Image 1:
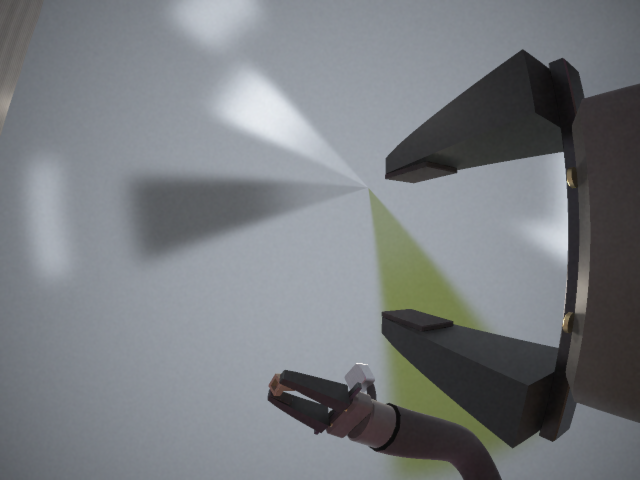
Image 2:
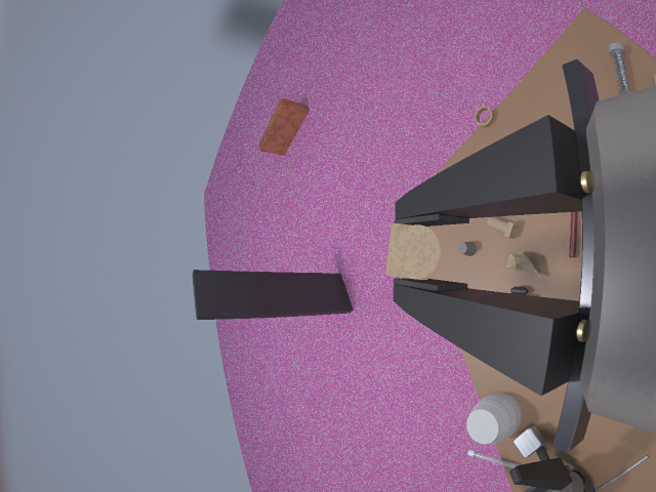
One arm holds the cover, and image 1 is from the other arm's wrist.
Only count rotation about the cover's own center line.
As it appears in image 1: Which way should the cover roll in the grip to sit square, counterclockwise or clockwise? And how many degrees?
clockwise, 5.7 degrees
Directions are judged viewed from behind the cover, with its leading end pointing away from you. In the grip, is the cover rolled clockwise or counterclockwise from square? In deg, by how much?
clockwise, 5.7 degrees
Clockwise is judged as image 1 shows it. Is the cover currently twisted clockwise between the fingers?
no
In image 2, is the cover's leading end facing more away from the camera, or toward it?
away
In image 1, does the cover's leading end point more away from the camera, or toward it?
toward
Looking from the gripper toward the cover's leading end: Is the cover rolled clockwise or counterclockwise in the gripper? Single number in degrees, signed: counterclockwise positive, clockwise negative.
-5.7
